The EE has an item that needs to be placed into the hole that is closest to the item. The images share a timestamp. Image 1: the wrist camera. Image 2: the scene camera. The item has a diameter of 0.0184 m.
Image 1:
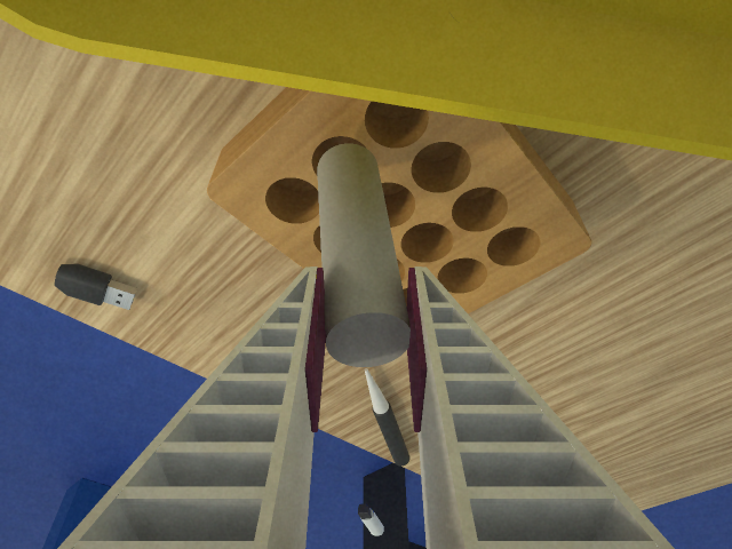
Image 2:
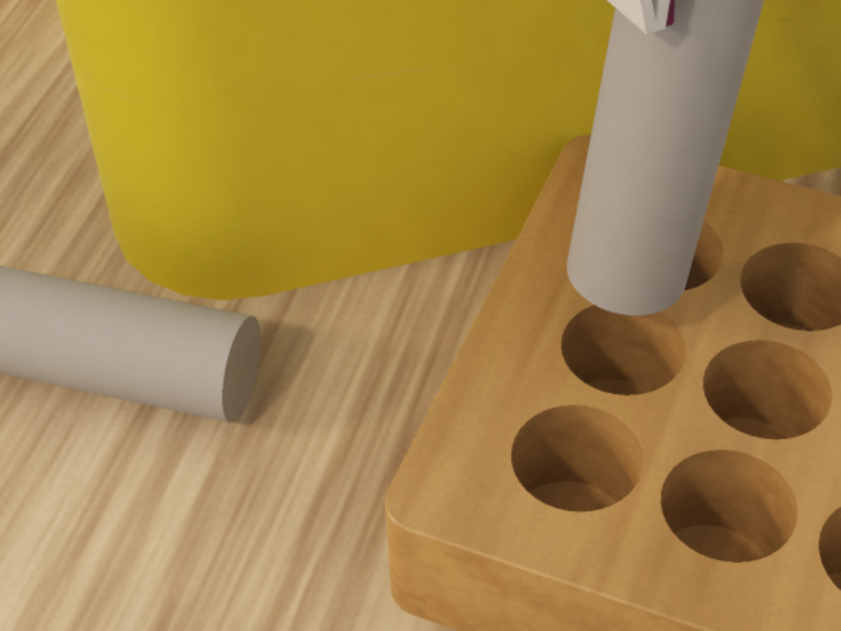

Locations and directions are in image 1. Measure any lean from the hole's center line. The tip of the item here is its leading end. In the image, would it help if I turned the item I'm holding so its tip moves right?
Yes
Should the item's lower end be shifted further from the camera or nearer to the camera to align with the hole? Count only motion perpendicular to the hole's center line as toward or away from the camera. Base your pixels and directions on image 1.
further
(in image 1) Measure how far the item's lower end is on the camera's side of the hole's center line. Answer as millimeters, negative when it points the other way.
4.8
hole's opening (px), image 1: (341, 163)
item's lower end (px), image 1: (347, 170)
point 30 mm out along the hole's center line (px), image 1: (338, 221)
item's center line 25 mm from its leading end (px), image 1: (354, 222)
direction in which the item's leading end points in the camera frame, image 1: [-0.09, -0.69, 0.71]
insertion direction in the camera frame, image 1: [0.00, -0.70, 0.72]
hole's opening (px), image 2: (623, 346)
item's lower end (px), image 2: (626, 272)
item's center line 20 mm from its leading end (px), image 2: (649, 172)
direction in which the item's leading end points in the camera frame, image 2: [-0.06, 0.69, 0.72]
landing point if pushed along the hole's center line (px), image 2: (620, 321)
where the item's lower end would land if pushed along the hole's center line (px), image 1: (348, 150)
